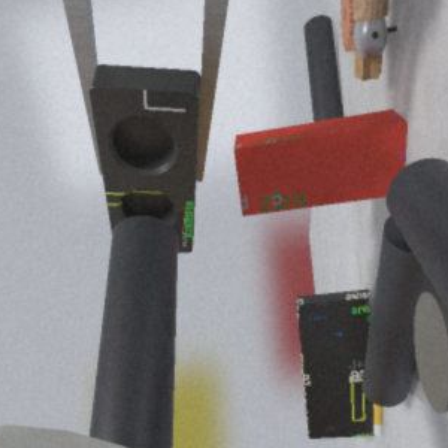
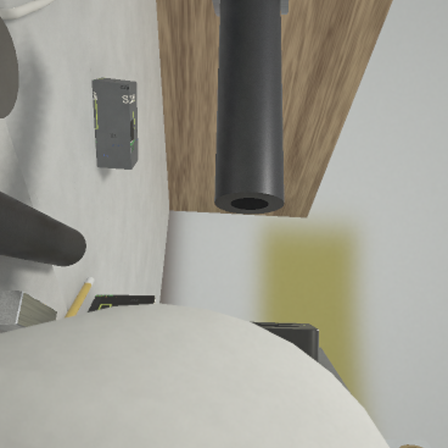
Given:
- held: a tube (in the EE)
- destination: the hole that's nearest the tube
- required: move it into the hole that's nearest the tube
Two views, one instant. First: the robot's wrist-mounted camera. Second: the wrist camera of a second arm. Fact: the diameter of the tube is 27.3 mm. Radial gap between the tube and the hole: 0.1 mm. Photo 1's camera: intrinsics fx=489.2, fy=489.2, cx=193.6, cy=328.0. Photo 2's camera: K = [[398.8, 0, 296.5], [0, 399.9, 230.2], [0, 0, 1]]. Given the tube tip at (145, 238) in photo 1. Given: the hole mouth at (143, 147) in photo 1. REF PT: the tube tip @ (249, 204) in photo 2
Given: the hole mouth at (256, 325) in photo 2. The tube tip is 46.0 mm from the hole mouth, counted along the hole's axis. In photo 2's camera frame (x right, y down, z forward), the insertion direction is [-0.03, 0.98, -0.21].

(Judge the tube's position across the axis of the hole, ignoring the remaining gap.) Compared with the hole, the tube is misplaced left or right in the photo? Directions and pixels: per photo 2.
Left
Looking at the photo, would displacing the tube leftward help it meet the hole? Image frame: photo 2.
No
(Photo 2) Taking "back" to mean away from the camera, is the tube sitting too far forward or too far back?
too far back
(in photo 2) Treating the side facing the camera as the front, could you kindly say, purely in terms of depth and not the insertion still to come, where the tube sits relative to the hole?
Behind it
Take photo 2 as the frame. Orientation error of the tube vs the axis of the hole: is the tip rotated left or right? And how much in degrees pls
right, 3°
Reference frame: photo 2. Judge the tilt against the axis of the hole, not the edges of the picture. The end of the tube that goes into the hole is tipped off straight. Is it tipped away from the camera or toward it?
toward
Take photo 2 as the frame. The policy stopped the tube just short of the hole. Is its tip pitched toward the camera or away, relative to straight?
Its tip is pitched toward the camera.
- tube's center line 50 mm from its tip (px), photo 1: (137, 345)
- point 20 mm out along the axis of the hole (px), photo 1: (137, 178)
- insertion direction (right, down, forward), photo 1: [0.06, -0.84, 0.53]
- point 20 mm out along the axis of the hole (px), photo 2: (258, 267)
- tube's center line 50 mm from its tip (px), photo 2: (250, 92)
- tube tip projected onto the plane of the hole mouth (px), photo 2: (243, 324)
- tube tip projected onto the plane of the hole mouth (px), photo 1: (156, 164)
